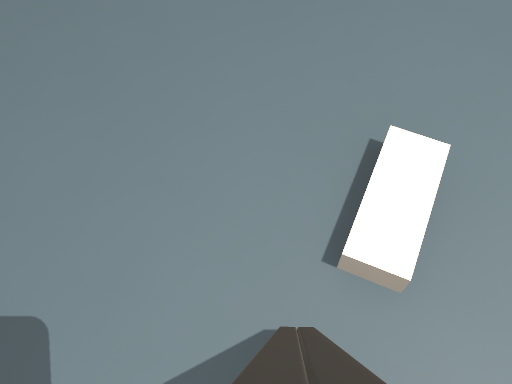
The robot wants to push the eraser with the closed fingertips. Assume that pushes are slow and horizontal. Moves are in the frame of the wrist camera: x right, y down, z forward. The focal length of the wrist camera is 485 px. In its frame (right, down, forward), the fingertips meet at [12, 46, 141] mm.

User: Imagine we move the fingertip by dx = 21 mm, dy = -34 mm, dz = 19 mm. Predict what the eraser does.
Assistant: It slides, and turns clockwise by about 10° (seen from above).

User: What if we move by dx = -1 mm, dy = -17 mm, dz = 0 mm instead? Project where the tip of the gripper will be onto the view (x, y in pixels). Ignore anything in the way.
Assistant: [293, 289]
